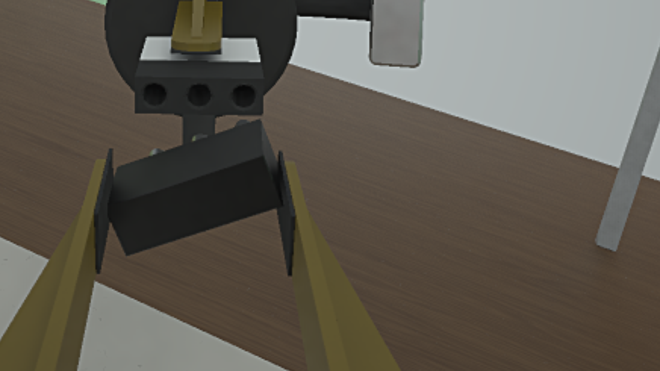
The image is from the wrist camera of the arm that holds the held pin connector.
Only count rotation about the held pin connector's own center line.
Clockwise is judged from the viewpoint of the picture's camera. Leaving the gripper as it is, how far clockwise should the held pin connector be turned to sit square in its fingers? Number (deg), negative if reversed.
22
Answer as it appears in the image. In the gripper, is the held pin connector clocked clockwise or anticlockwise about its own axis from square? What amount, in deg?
22° anticlockwise
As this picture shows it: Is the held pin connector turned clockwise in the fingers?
no
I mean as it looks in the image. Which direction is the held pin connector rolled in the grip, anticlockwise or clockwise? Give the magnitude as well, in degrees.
22° anticlockwise
